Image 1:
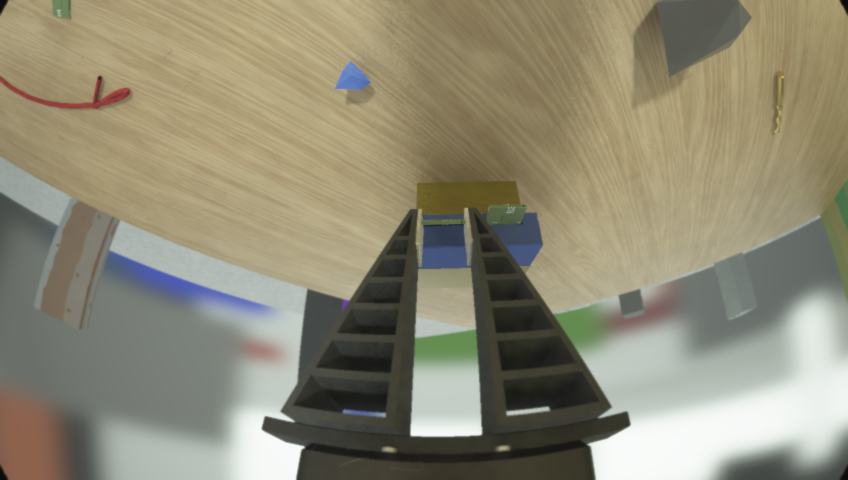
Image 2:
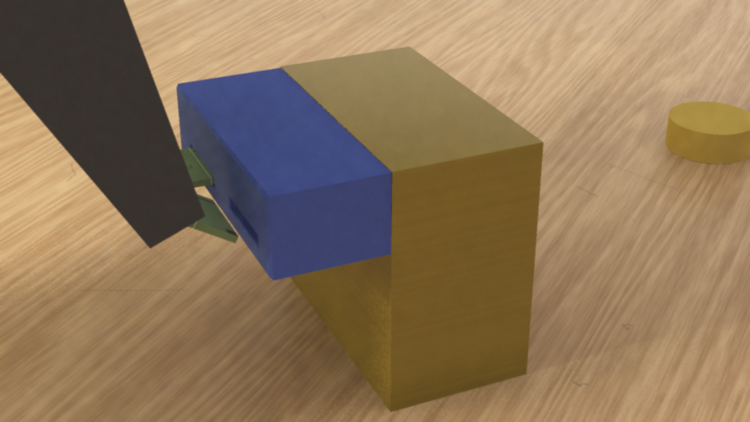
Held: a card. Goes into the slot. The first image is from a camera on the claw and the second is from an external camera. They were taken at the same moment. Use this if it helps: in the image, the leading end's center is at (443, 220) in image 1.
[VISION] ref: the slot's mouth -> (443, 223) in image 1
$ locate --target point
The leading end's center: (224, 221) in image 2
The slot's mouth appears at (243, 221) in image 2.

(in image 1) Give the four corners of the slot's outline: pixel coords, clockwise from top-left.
(424, 221), (463, 220), (463, 225), (424, 226)

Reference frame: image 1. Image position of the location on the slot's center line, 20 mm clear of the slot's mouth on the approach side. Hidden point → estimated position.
(443, 206)

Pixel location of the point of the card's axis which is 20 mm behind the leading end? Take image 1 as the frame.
(443, 221)

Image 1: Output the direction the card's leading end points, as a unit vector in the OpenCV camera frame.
[0.06, -0.09, 0.99]

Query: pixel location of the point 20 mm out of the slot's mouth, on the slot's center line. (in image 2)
(174, 235)

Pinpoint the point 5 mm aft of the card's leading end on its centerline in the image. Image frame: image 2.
(209, 215)

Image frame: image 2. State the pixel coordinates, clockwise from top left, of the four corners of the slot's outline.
(228, 196), (257, 235), (258, 248), (229, 208)

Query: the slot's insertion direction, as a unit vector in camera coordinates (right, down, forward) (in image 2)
[0.91, -0.19, 0.36]

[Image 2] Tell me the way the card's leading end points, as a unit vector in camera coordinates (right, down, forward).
[0.78, 0.31, 0.55]

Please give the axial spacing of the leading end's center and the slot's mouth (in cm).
0.6

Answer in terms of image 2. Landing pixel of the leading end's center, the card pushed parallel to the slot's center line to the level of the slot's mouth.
(243, 217)

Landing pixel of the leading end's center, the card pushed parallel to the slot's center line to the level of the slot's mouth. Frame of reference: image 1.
(443, 225)

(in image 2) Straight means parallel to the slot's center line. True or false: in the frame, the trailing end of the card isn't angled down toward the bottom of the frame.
True

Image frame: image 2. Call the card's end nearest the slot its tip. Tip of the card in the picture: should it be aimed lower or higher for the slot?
higher

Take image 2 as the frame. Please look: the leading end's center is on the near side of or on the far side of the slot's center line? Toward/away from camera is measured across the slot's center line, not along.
near side

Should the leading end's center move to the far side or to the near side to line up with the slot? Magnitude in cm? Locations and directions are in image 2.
0.1 cm to the far side

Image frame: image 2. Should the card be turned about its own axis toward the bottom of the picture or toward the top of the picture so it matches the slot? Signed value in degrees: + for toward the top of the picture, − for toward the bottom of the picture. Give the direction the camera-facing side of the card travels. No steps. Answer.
0

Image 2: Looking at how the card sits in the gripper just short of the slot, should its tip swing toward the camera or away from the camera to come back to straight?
Its tip should swing 17° toward the camera.

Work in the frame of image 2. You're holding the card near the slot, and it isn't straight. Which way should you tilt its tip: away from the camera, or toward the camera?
toward

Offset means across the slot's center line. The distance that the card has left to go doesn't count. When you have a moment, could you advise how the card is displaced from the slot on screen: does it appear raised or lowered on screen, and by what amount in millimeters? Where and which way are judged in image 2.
Raised, 1 mm

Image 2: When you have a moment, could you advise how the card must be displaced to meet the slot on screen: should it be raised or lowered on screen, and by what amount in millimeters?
Lowered, 1 mm

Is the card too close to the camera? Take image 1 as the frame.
Yes.

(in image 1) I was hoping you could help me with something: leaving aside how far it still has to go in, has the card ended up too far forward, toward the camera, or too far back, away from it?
forward
